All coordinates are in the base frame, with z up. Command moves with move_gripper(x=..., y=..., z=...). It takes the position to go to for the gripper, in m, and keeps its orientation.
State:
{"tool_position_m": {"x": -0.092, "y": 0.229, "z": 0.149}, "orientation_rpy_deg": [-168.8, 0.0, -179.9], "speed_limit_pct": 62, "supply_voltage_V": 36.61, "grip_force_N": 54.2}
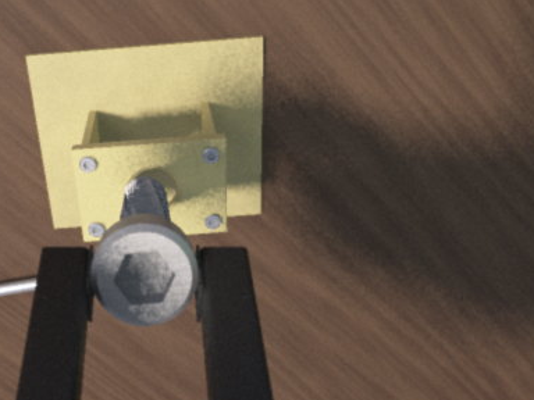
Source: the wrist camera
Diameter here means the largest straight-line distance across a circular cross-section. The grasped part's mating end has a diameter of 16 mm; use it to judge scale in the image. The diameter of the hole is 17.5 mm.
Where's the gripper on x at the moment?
-0.092 m
